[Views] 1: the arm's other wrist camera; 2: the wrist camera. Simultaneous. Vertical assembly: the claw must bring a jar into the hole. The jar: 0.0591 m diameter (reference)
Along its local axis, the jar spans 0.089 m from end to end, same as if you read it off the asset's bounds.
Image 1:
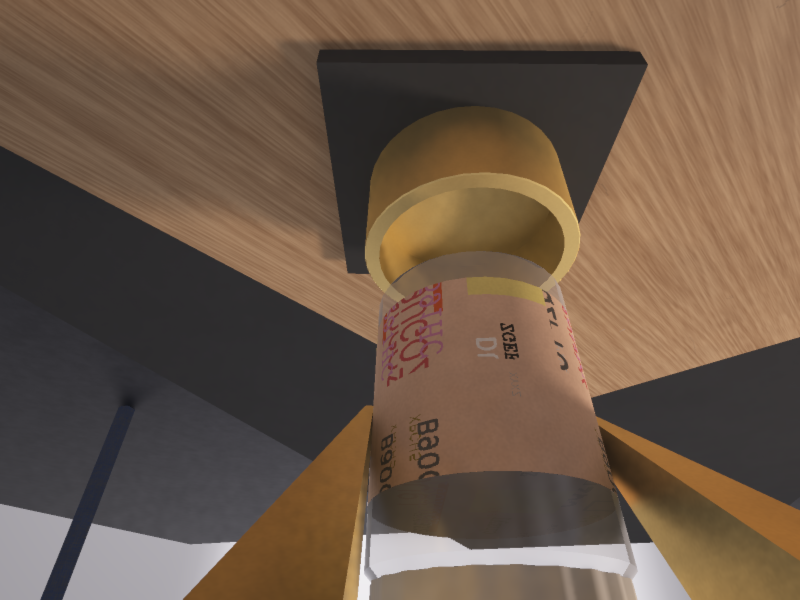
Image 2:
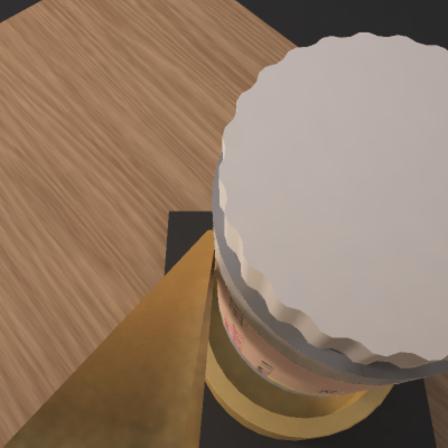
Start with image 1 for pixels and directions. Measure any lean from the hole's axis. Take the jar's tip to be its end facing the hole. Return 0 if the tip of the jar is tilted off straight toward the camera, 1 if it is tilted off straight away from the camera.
1
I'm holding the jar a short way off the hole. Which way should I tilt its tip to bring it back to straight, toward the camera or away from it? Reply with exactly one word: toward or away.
toward
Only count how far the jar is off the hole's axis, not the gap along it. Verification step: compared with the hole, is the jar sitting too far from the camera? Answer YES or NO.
YES
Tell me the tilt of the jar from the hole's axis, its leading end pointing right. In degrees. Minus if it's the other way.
0
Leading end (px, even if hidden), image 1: (468, 310)
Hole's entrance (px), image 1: (469, 259)
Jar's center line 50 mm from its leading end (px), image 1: (483, 462)
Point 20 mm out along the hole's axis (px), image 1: (474, 304)
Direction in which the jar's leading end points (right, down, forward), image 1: [0.02, -0.77, 0.63]
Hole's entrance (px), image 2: (298, 309)
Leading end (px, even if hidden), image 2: (312, 289)
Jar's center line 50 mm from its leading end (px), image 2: (344, 240)
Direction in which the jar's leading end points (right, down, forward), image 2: [-0.03, 0.52, 0.85]
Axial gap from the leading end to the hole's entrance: 21.6 mm
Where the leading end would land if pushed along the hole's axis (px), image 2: (303, 306)
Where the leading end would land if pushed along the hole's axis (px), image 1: (464, 261)
